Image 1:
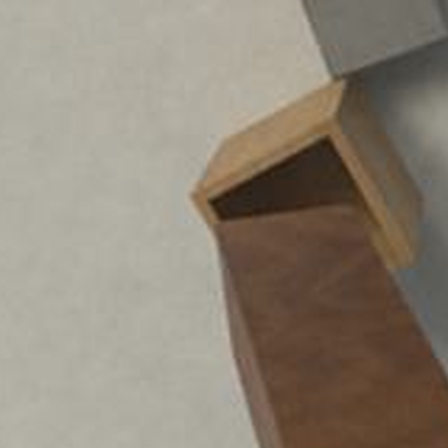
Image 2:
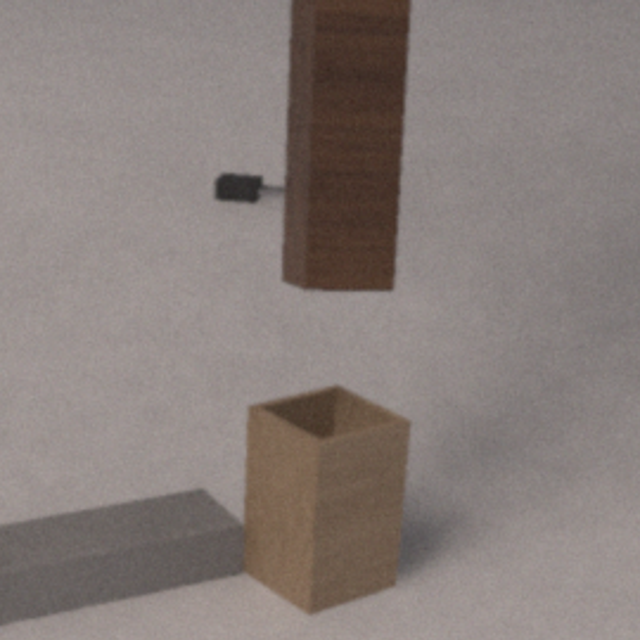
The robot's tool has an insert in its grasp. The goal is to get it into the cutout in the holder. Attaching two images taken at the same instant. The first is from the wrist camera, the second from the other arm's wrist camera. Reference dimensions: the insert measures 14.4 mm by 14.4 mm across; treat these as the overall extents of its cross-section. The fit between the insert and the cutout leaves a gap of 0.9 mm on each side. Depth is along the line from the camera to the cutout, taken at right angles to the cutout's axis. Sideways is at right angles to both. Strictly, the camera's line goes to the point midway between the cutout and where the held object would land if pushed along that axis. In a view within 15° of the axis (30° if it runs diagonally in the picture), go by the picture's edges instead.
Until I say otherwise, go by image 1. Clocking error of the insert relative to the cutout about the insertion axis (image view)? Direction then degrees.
CW 23 deg
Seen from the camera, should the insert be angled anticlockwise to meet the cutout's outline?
Yes
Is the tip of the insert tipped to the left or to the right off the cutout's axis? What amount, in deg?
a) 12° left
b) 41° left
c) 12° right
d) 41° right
a
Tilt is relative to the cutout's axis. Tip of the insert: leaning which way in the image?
Left
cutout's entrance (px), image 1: x=303, y=228
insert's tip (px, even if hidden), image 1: x=290, y=277
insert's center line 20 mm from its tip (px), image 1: x=314, y=337
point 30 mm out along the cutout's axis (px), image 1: x=277, y=300
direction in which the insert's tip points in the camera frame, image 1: [-0.20, -0.34, 0.92]
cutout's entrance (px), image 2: x=328, y=413
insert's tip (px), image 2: x=336, y=286
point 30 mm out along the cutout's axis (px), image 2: x=340, y=231
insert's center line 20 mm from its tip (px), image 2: x=342, y=153
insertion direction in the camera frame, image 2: [-0.04, 0.85, 0.53]
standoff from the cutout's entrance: 21 mm
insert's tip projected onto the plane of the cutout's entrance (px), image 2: x=328, y=412
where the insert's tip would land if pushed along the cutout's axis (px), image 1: x=307, y=228
